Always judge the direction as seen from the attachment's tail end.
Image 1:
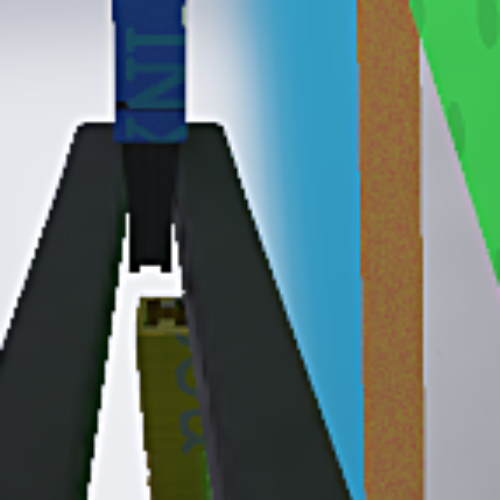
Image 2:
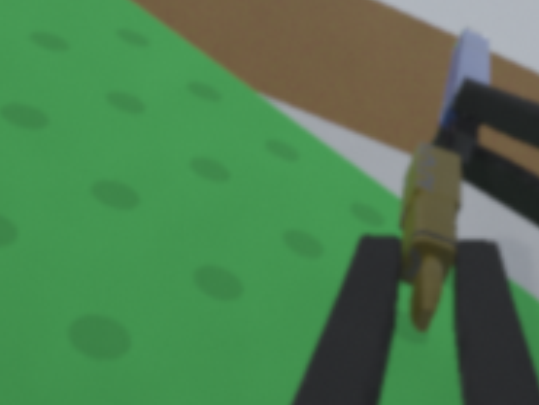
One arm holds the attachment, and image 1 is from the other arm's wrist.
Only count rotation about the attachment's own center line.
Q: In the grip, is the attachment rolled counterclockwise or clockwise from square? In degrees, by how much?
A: 19° clockwise
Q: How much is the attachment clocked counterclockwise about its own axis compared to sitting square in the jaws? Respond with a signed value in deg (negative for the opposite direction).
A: -19
